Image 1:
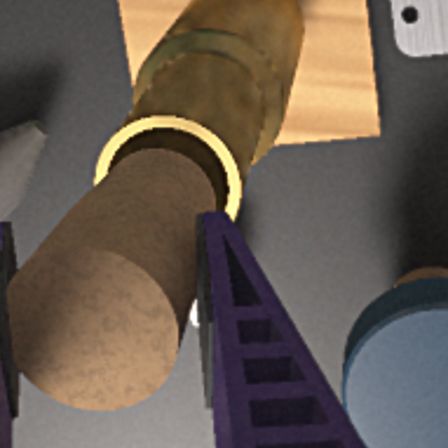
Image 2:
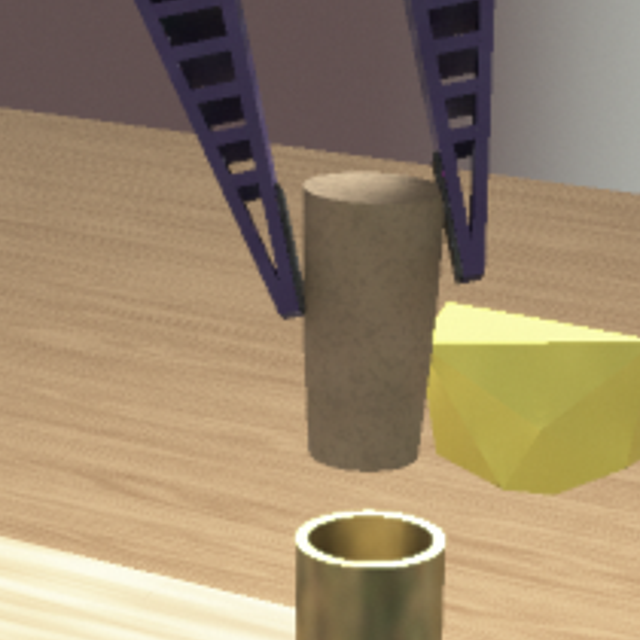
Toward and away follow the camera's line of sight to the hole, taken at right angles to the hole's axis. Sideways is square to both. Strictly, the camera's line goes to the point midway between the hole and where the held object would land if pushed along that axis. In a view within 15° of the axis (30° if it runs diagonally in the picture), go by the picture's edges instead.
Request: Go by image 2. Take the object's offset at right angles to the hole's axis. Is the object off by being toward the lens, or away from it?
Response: Toward the lens, 2.7 mm.

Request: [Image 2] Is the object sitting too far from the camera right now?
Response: No

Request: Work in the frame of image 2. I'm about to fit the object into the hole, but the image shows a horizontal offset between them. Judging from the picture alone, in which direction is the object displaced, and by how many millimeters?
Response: Left, 1.2 mm.
